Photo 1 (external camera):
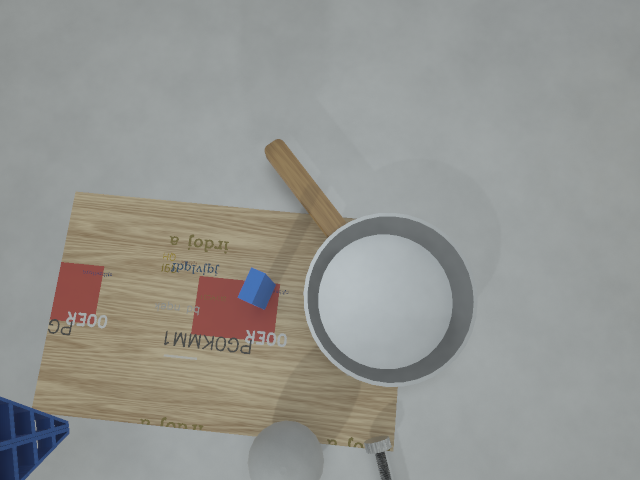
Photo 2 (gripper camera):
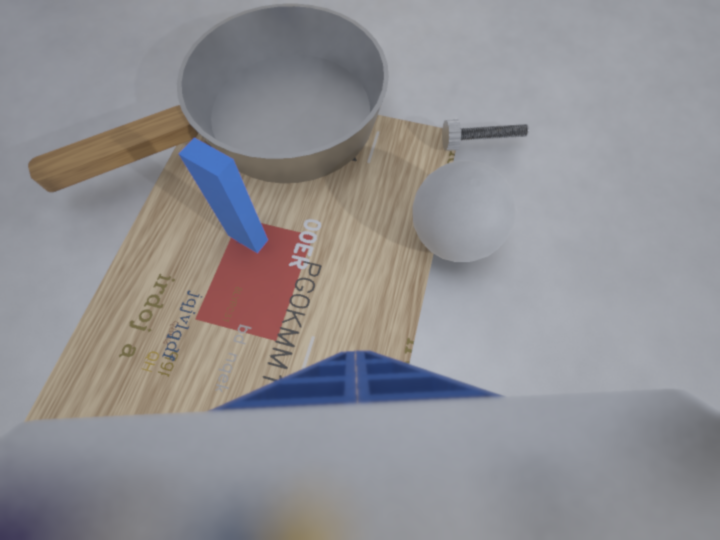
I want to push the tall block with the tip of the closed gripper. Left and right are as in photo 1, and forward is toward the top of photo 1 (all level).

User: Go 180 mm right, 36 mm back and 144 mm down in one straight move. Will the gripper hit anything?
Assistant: Yes.
